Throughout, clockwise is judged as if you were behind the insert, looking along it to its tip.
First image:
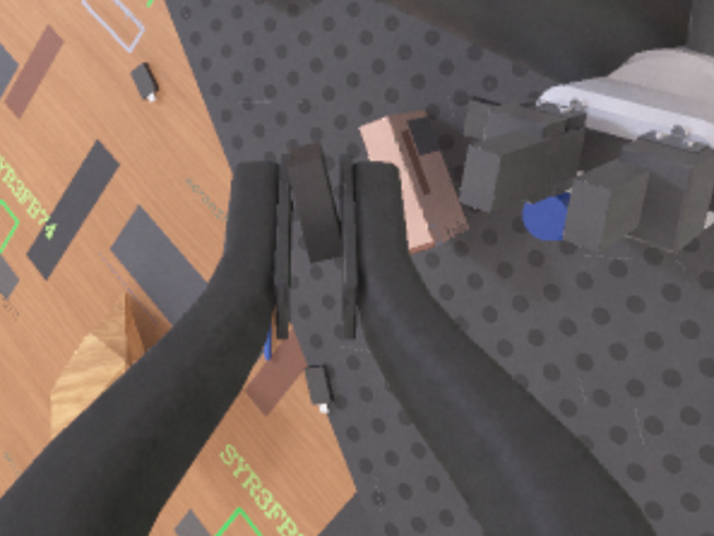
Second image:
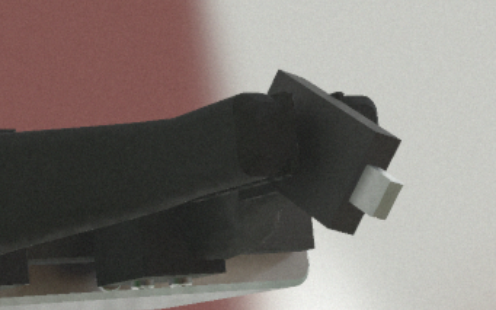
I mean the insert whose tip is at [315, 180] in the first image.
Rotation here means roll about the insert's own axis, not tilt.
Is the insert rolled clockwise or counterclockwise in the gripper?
Counterclockwise
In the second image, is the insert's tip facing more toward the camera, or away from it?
Toward
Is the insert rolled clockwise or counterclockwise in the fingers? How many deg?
Counterclockwise, 14°
